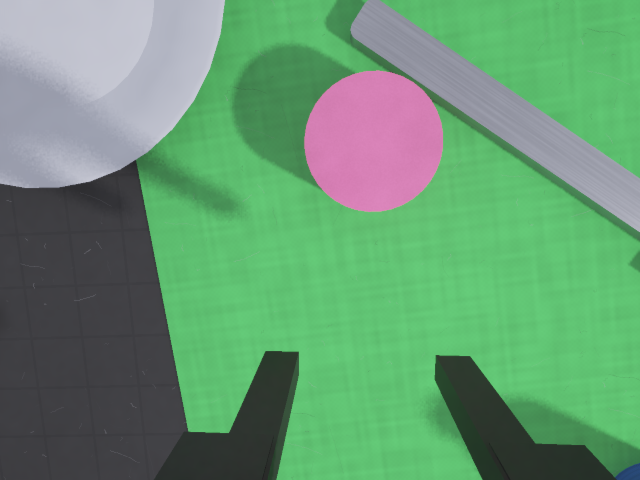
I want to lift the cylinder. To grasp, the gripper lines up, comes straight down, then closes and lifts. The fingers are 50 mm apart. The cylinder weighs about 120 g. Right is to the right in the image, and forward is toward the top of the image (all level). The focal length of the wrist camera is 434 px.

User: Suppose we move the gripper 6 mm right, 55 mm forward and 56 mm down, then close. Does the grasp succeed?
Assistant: No.
